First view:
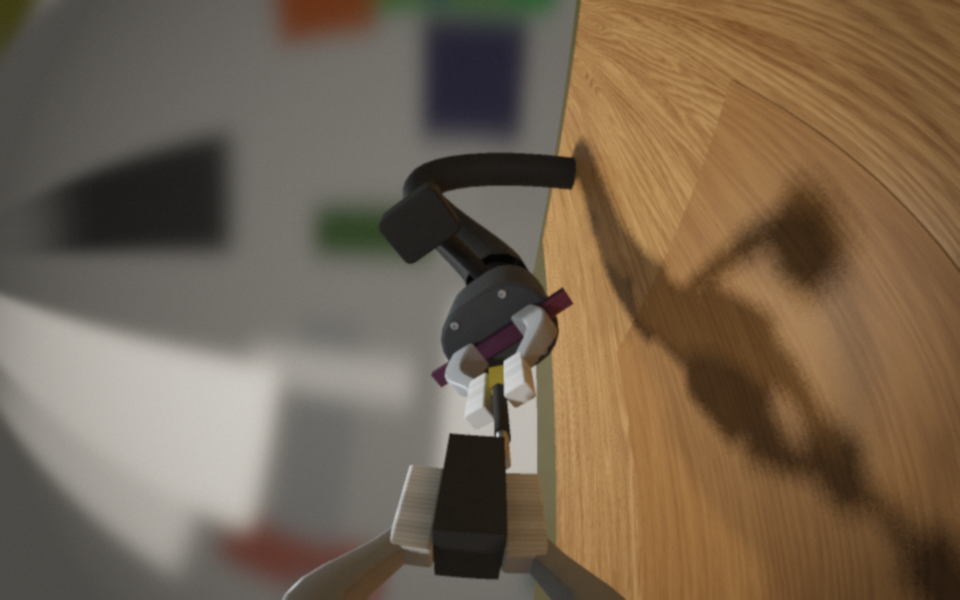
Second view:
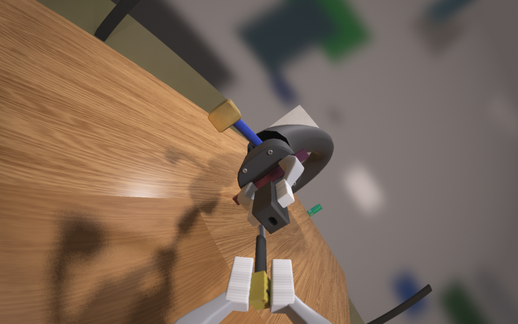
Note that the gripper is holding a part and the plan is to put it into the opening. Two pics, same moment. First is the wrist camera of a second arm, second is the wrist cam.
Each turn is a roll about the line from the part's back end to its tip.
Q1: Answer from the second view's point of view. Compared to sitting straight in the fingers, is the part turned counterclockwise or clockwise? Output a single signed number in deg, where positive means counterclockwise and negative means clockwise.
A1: +23.2
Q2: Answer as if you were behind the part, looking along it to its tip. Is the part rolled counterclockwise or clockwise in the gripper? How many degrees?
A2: 23.2 deg counterclockwise
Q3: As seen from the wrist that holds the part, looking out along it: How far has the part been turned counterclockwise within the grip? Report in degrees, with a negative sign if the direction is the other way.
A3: +23.2
